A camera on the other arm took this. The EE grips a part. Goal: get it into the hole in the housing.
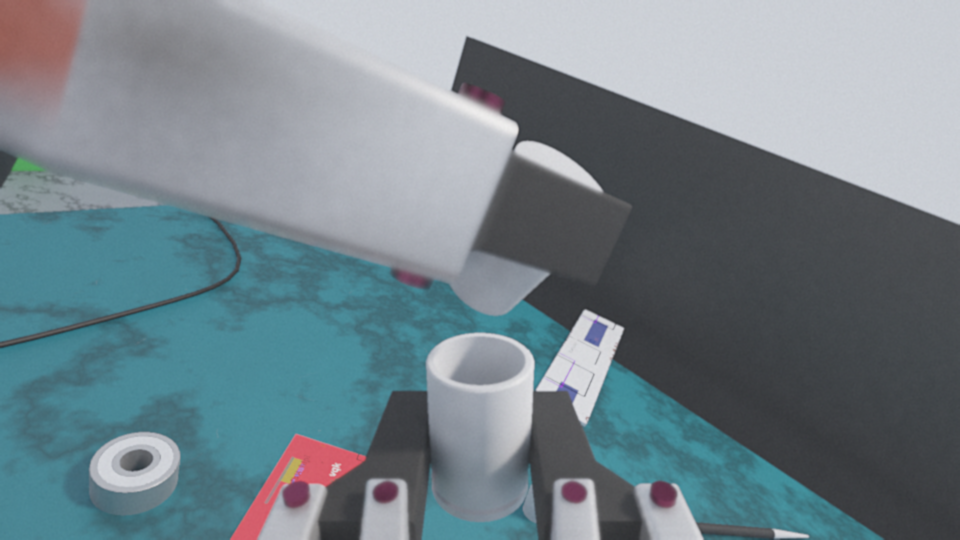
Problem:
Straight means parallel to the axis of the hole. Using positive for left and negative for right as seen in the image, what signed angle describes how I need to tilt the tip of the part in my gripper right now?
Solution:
-30°
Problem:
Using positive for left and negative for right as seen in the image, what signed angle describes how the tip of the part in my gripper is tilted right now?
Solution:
30°
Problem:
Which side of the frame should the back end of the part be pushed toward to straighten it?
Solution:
Left
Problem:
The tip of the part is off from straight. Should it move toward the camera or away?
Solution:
toward
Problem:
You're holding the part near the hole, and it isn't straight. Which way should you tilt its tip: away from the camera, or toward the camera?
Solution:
toward
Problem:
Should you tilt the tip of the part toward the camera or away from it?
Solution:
toward
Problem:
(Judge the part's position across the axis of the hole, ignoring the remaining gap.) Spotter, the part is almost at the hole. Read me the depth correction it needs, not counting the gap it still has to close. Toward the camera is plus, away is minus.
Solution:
+5 mm
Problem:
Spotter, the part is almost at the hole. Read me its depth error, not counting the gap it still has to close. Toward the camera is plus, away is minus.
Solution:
-5 mm
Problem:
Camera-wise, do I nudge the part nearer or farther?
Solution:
nearer
